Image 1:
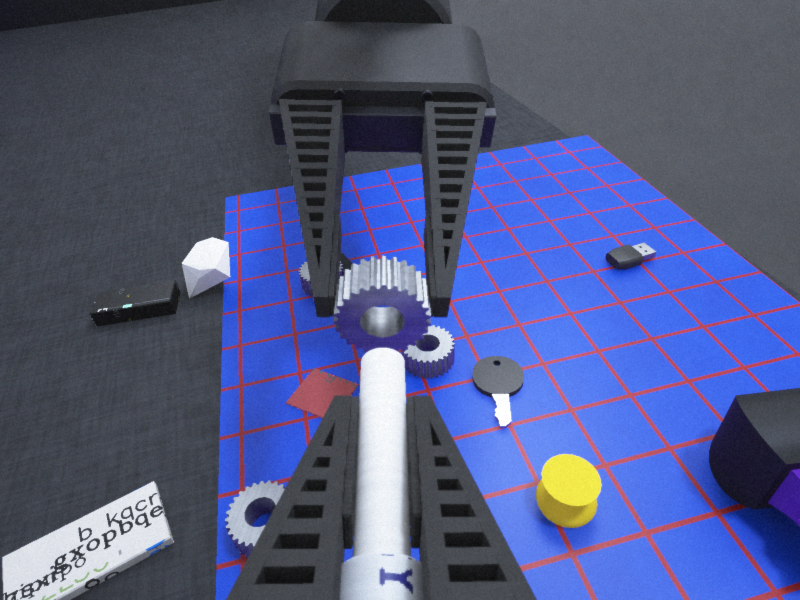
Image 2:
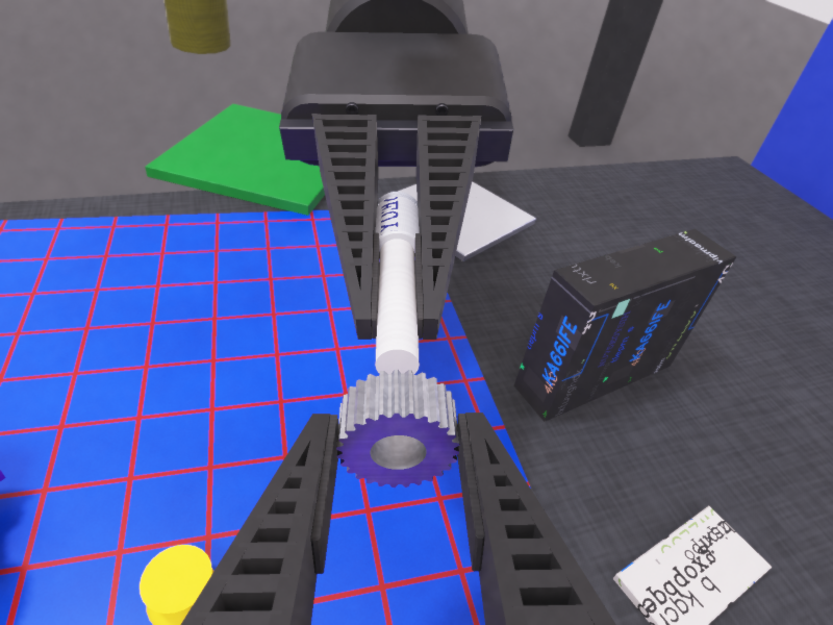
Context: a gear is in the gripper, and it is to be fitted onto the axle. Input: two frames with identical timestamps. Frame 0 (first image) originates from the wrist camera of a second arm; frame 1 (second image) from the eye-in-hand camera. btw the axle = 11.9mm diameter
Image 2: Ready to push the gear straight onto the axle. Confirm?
Yes. It's lined up and straight, so slide it straight on.
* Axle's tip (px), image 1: [382, 362]
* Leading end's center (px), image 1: [382, 321]
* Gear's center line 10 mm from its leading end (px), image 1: [382, 299]
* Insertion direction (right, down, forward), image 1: [0.02, 0.67, -0.74]
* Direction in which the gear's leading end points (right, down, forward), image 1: [0.03, 0.67, -0.74]
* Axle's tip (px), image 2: [397, 365]
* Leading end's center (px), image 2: [397, 409]
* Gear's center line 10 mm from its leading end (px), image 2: [398, 441]
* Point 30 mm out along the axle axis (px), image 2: [397, 457]
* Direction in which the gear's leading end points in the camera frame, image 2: [-0.03, -0.64, 0.76]
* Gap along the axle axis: 15.7 mm
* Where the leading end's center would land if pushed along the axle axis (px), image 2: [397, 364]
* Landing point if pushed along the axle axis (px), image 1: [382, 362]
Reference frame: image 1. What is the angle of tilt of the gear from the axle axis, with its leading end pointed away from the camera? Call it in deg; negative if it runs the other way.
0.0
